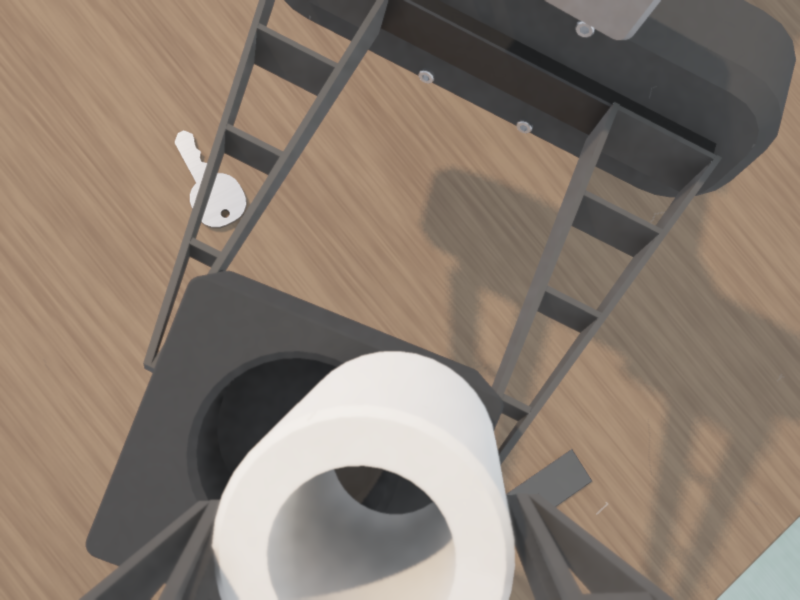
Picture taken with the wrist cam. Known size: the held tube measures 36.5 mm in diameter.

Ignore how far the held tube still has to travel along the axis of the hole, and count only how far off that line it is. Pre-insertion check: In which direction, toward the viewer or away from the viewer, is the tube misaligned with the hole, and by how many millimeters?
Toward the viewer, 4.7 mm
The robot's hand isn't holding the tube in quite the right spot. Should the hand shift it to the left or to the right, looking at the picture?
It should shift it to the left.
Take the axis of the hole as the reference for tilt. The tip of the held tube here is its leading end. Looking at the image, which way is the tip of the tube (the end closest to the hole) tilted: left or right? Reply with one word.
right
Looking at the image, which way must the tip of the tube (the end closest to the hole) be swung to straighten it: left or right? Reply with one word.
left
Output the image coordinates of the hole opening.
(294, 457)
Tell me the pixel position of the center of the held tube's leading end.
(393, 452)
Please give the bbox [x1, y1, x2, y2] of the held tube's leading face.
[293, 351, 496, 551]
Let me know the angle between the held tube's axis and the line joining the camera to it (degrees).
16
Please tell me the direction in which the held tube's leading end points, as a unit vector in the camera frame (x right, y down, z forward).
[0.07, -0.07, 1.00]
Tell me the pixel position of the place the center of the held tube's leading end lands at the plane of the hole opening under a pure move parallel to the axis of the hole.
(392, 443)
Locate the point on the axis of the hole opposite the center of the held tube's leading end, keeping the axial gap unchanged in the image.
(291, 467)
